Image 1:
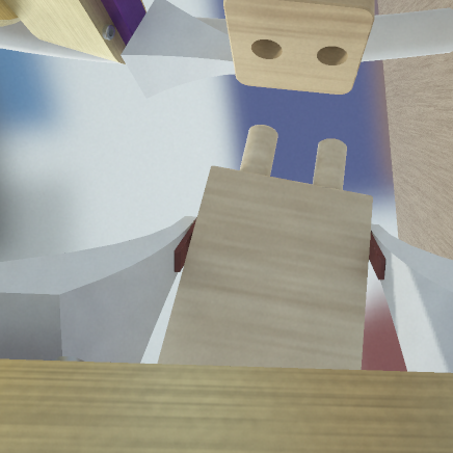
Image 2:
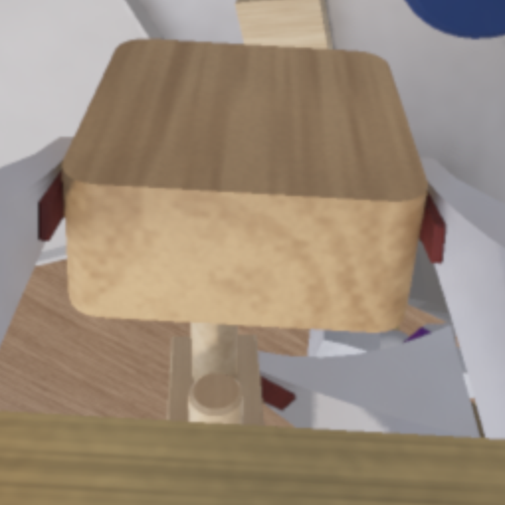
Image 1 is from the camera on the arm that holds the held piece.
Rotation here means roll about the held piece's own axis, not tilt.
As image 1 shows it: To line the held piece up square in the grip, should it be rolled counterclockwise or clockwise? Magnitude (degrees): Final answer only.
counterclockwise, 5°
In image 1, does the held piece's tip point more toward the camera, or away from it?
away
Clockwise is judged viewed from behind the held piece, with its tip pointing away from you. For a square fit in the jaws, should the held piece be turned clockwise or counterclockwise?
counterclockwise
